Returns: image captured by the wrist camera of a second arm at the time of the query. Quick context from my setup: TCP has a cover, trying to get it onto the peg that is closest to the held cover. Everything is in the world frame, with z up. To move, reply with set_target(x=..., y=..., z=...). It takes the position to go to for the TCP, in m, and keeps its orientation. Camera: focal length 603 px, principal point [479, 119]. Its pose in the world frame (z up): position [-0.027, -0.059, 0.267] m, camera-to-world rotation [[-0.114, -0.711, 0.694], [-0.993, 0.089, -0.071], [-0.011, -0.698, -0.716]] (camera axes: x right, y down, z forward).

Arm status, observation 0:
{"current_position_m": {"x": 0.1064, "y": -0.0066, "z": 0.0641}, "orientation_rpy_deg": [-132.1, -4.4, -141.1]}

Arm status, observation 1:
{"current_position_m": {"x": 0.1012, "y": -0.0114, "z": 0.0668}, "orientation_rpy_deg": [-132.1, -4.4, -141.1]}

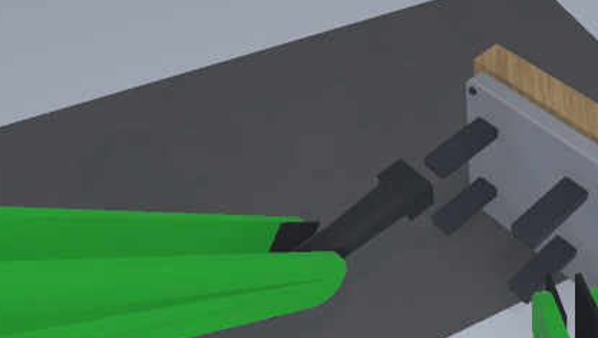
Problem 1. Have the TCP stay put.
set_target(x=0.1012, y=-0.0114, z=0.0668)
